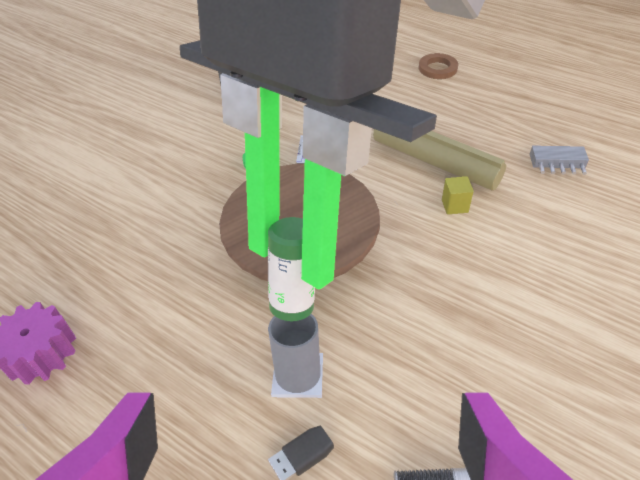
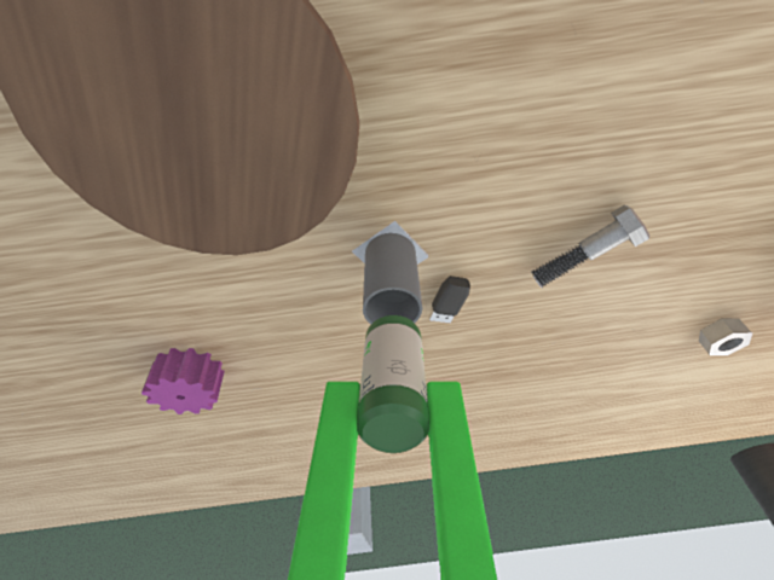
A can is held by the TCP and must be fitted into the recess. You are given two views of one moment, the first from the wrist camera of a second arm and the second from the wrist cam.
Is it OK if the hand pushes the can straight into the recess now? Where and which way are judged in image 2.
No. Swing the can's back end 9 deg further from the camera, pivoting on its leading end. Then push it straight in.
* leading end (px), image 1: (291, 308)
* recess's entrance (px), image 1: (293, 327)
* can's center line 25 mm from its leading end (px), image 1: (292, 271)
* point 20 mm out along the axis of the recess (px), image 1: (290, 303)
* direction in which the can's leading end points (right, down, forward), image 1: [-0.04, 0.82, 0.57]
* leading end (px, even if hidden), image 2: (393, 335)
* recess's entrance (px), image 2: (392, 310)
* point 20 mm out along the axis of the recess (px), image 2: (393, 343)
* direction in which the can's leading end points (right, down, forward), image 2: [0.00, -0.54, 0.84]
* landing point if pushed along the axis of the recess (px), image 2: (392, 309)
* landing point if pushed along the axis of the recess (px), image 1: (293, 327)
